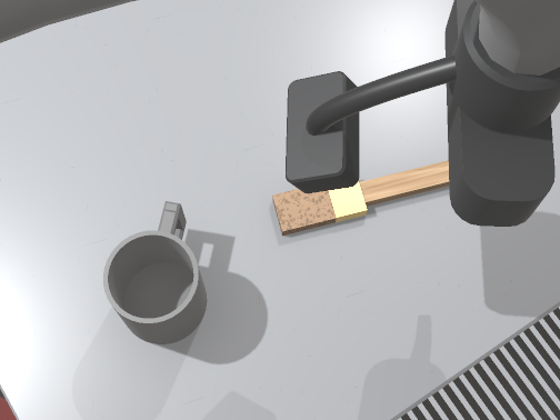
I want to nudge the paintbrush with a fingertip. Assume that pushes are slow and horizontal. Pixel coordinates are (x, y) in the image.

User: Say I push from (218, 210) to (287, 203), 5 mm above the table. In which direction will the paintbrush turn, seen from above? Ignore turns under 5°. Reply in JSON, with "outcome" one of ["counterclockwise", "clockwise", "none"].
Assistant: {"outcome": "none"}
